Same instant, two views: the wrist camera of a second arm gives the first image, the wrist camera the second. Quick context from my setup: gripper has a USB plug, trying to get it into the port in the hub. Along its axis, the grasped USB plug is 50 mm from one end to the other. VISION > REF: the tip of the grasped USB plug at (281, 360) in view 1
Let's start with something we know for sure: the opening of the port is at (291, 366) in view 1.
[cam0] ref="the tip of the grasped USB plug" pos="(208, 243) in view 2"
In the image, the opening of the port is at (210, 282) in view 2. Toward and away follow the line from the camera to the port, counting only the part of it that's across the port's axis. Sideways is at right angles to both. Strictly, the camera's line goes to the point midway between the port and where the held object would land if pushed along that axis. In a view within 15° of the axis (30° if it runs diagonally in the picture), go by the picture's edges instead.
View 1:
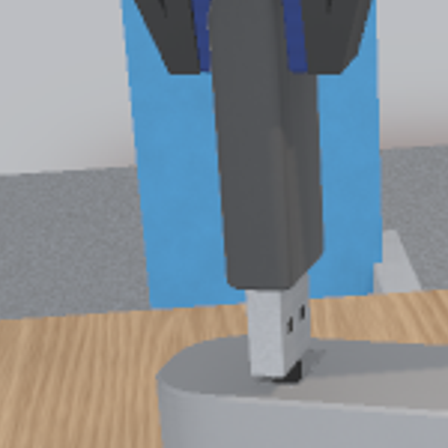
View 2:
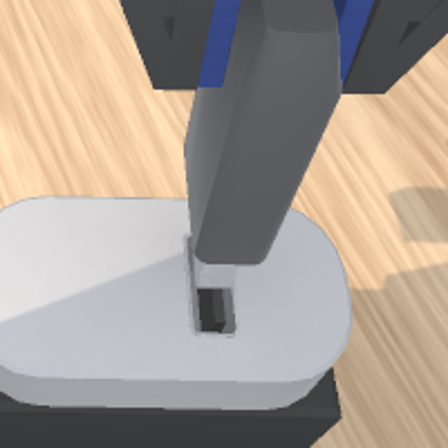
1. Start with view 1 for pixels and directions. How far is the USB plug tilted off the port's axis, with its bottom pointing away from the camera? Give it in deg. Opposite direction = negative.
1
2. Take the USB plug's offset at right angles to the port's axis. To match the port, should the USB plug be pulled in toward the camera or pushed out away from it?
Pushed out
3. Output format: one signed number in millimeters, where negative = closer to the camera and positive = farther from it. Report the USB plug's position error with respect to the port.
-4.1
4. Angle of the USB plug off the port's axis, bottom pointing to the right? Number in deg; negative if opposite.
0
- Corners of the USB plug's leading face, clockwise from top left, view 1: (279, 342), (312, 345), (284, 378), (250, 376)
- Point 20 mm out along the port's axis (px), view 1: (283, 217)
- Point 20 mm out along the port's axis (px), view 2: (237, 212)
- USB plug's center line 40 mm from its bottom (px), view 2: (269, 52)
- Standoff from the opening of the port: 2.4 mm
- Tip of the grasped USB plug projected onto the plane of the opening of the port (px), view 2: (206, 251)
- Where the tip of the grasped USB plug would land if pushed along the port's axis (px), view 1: (282, 377)
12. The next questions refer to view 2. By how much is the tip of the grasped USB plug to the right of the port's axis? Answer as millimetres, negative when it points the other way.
-1.9
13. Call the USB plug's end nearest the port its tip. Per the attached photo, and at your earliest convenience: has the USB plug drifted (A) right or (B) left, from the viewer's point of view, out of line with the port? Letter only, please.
B
